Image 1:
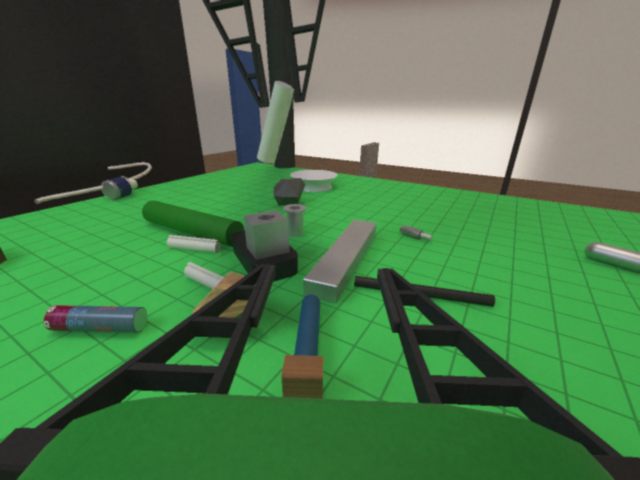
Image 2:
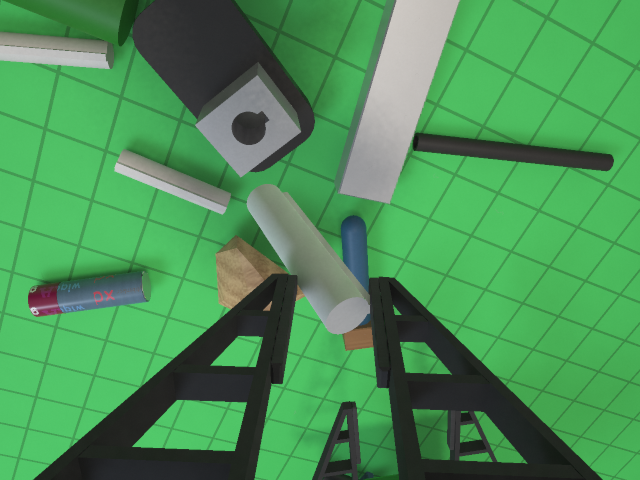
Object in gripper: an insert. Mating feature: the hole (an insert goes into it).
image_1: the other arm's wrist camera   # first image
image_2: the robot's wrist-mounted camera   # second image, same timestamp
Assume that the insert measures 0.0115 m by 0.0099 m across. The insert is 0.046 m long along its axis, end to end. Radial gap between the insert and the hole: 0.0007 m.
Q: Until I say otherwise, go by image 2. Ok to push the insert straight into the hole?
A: Not yet. Tilt the insert's back end 21 degrees to the left and 9 degrees toward the viewer, pivoting on its tip. Twist it 37 degrees anticlockwise, as seen from its back end. Shift the insert 5.3 mm to the left and 7.0 mm toward the viewer. Then slide it straight in.
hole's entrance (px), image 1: x=265, y=217
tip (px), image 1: x=264, y=159
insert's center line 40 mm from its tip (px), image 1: x=280, y=96
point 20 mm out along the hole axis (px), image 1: x=263, y=190
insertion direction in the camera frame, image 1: [-0.01, 0.90, 0.43]
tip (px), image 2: x=264, y=200
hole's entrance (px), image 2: x=248, y=128
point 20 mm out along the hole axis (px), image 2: x=247, y=146
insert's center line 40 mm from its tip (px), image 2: x=333, y=295
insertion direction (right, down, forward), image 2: [-0.10, -0.46, 0.88]
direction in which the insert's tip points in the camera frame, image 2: [-0.44, -0.56, 0.70]
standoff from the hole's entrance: 43.5 mm
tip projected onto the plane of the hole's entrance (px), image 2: x=263, y=149
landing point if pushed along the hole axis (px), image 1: x=268, y=221
